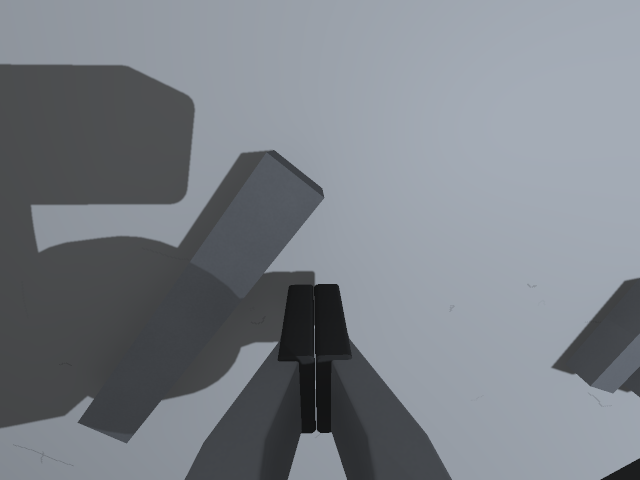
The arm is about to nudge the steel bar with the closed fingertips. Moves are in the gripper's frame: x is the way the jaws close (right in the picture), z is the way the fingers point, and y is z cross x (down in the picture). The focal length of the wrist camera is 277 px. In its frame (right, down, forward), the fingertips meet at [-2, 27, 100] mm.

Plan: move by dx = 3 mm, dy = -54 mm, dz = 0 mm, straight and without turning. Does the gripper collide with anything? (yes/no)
yes

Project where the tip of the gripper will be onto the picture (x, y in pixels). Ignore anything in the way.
[321, 159]
